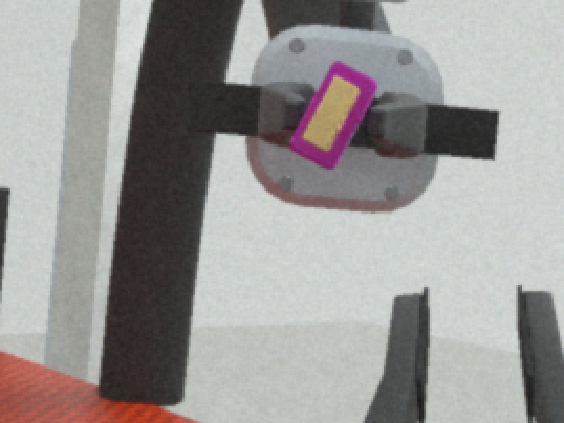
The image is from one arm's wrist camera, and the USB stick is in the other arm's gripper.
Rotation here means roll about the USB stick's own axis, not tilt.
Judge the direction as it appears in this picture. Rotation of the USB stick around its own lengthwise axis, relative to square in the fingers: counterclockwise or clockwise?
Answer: clockwise
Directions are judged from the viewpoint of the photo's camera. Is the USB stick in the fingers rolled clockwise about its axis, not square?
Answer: yes
